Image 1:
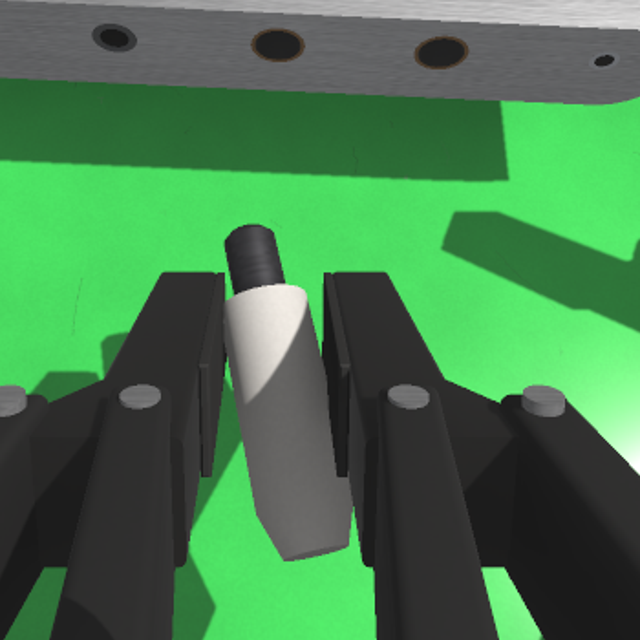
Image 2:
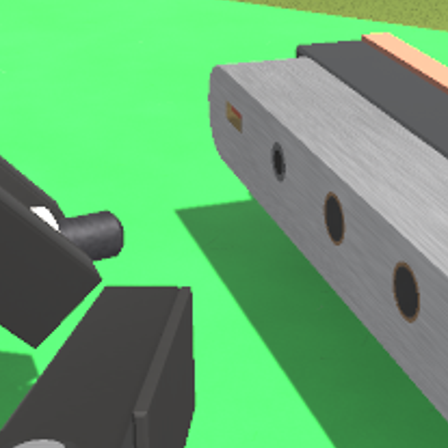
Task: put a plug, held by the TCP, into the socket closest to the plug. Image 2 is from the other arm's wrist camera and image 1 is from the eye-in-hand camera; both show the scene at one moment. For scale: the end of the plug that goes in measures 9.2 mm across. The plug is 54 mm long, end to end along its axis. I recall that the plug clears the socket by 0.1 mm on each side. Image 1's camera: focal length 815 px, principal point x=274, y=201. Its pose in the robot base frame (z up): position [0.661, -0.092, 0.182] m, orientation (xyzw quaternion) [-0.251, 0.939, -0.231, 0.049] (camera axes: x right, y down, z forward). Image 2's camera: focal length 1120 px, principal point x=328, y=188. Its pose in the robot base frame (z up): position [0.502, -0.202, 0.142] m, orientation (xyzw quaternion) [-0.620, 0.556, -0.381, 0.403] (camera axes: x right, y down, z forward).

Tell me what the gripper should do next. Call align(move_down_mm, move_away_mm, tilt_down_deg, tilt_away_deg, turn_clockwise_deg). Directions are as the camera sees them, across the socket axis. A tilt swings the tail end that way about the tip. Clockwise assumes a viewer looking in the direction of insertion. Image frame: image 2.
align(3.5, -2.6, -4, 13, 0)
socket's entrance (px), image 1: x=277, y=45
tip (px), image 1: x=247, y=232
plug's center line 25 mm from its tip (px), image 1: x=276, y=365
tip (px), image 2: x=117, y=232
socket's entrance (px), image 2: x=334, y=218
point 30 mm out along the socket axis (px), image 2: x=191, y=239
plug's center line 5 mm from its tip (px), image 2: x=93, y=237
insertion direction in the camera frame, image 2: [0.93, -0.13, 0.36]
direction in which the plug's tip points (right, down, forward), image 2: [0.81, -0.17, 0.56]
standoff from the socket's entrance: 43.6 mm
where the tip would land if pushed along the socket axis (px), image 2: x=327, y=202
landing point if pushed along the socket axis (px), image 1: x=259, y=38
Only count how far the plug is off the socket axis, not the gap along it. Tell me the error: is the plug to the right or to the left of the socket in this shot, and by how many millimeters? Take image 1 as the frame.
To the left, 3.9 millimeters
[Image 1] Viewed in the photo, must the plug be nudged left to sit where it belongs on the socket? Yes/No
No
